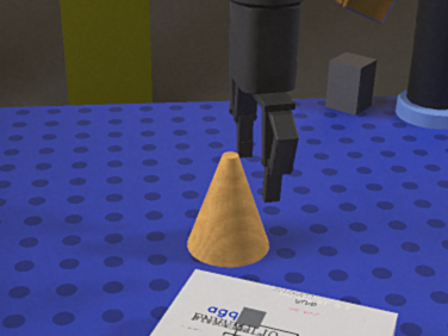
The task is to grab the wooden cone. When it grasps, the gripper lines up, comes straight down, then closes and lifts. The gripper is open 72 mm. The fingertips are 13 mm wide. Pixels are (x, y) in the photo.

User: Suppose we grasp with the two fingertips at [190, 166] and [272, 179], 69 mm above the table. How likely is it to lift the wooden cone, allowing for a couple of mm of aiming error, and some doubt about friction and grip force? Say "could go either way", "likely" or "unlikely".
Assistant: likely
